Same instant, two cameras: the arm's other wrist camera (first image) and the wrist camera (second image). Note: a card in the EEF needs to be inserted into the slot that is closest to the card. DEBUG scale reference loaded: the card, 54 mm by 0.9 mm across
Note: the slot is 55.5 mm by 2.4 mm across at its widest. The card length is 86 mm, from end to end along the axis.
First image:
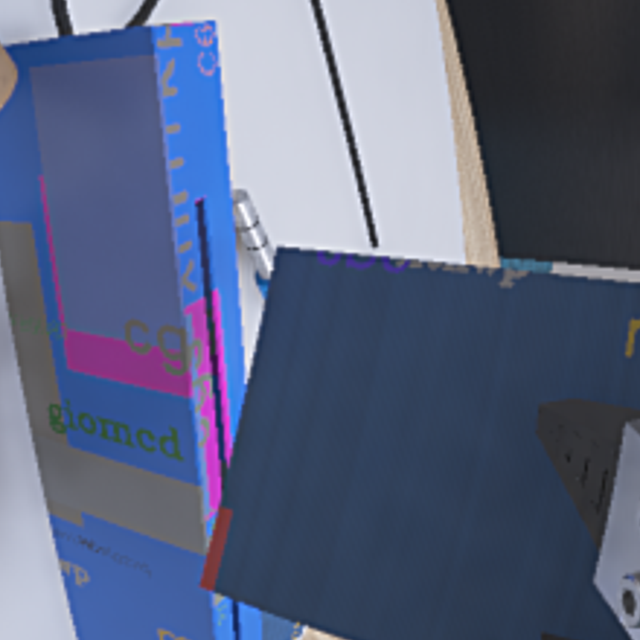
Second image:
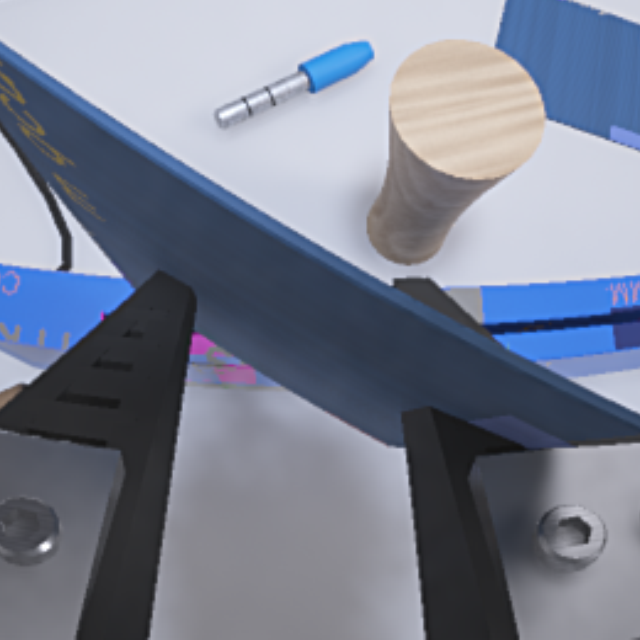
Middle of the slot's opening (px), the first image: [216, 365]
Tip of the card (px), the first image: [239, 418]
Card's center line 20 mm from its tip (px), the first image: [359, 446]
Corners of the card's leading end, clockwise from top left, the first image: [273, 254], [276, 255], [203, 577], [200, 578]
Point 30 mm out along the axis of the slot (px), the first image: [387, 396]
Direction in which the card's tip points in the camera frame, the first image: [-0.79, -0.09, 0.61]
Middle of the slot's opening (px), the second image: [242, 330]
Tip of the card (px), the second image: [257, 368]
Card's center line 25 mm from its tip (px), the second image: [253, 350]
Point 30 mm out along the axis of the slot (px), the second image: [235, 291]
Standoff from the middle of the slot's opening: 9.7 mm
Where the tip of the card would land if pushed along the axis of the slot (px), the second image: [258, 375]
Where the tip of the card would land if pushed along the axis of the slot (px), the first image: [187, 406]

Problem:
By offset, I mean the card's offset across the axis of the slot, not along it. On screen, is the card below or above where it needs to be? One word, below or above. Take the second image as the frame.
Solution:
below

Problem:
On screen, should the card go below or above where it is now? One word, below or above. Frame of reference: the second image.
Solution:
above

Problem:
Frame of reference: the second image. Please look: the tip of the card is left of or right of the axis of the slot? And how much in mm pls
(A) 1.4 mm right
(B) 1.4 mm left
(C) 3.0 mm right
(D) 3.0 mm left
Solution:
C

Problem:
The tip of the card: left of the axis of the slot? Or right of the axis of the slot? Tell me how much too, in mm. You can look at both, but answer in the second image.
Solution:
3.0 mm right

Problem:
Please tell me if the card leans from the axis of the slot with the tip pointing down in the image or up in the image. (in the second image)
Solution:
Up

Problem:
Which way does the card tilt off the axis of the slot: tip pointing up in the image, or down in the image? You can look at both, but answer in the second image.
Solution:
Up

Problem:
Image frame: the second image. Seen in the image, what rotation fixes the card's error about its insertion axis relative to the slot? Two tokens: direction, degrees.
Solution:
anticlockwise 31

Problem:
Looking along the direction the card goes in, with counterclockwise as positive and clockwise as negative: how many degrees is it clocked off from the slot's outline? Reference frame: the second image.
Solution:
-31°

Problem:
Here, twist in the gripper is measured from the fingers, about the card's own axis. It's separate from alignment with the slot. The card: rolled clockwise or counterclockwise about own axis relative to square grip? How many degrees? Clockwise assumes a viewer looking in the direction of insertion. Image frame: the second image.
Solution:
31 degrees clockwise

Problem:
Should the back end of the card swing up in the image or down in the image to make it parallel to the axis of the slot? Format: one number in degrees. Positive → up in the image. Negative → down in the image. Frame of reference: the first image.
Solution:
1

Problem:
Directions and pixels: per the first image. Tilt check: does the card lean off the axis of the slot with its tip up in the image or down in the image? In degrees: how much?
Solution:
1 degree up
